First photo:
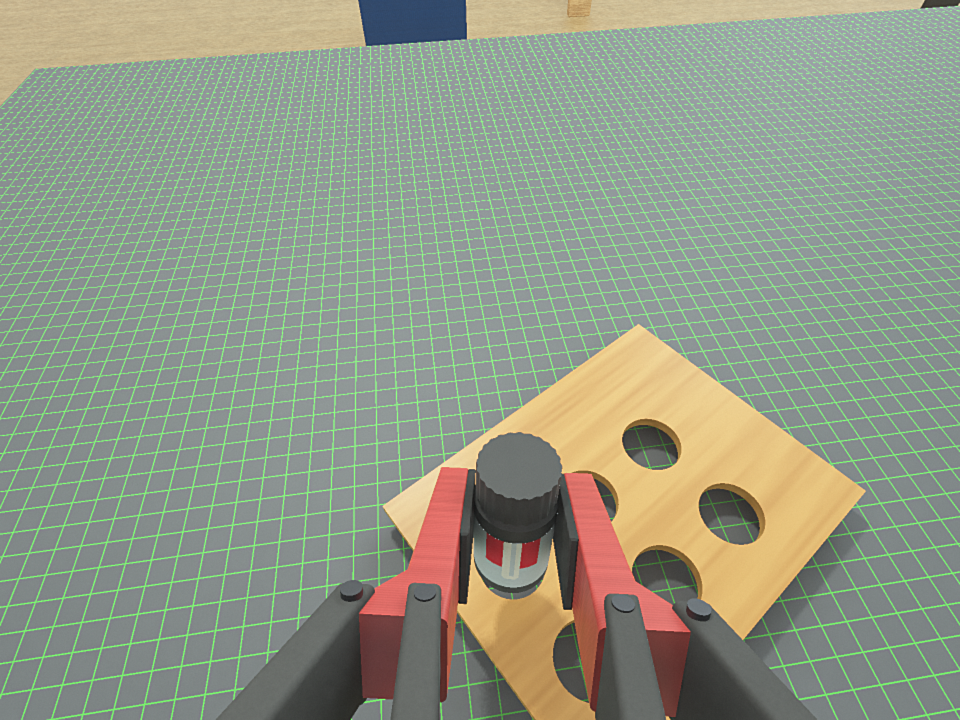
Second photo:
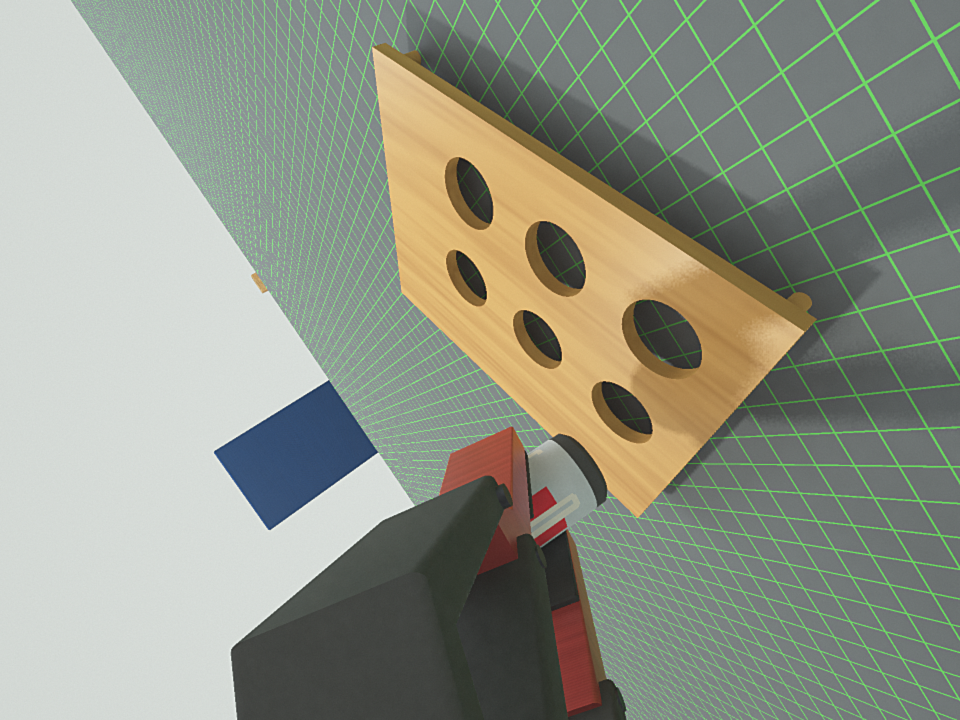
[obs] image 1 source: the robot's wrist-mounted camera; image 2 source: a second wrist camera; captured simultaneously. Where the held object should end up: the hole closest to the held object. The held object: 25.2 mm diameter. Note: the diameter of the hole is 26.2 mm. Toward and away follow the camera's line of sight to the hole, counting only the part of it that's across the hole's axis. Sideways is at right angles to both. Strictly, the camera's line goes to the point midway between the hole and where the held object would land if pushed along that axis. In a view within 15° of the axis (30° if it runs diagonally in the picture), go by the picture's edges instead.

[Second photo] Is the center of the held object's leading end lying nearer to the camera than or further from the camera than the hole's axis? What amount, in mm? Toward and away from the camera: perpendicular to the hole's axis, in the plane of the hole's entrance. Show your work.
The second photo: leading end at (585, 464), hole at (620, 412)
The first photo: leading end at (510, 559), hole at (512, 563)
Let g be the gap along the axis, d the offset away from the second photo's camera, and s the offset downward in the second photo
s ≈ 4.7 mm
In the second photo it looks 19.2 mm out along the axis: 0.84 g + 0.54 d - 0.01 s = 19.2
In the first photo it looks -0.6 mm across the axis (right is positive): -0.61 d - 0.79 s = -0.6
Solving: g = 26.2 mm, d = -5.1 mm
Answer: nearer, 5.1 mm
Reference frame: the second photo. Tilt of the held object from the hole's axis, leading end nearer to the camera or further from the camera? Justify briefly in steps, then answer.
Leading end at (585, 464)
10 mm back along its center line: (559, 481)
If it were straight, that would be at (563, 483)
The difference has a component of 2.2 px further from the camera
At about 1.25 px/mm, that's 2.2 / 1.25 = 1.8 mm
Its back end leans asin(1.8 / 10) = 10° that way, so its leading end points nearer to the camera
Answer: nearer
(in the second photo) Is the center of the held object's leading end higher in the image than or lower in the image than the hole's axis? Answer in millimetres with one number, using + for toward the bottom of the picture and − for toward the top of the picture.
4.7
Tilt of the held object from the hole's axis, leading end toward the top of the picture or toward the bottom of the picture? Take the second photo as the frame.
down
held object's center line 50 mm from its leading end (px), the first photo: (519, 464)
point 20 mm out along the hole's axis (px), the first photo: (514, 545)
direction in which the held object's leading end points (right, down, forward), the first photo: [-0.01, 0.78, 0.63]
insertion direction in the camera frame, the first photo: [0.01, 0.62, 0.78]
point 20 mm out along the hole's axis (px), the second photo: (582, 446)
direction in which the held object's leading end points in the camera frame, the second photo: [0.84, -0.50, 0.21]
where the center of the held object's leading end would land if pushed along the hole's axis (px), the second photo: (636, 417)
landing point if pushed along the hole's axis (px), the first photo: (508, 581)
